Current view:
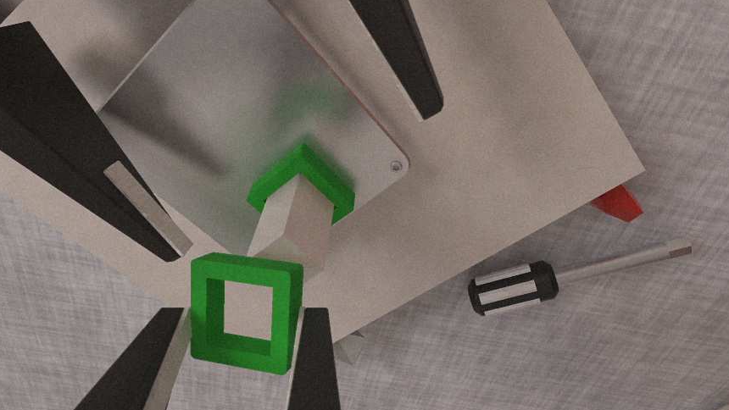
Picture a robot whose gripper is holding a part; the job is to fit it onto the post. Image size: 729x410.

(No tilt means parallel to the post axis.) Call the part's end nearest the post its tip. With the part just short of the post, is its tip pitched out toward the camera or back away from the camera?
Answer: Back away from the camera
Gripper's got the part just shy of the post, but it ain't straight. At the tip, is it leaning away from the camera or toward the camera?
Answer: Away
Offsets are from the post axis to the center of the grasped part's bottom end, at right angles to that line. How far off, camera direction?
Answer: 2.9 mm too far from the camera.
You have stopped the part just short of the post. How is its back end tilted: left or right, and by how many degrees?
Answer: Left, 19°
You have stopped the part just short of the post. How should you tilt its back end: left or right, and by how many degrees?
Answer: Right, 19°
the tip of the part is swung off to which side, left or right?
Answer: right
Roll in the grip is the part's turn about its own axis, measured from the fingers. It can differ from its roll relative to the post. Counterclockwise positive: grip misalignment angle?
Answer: -4°
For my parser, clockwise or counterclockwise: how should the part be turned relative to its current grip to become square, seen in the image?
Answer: counterclockwise
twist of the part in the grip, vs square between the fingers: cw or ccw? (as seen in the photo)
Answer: cw
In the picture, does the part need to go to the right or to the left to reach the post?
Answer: It needs to go to the right.
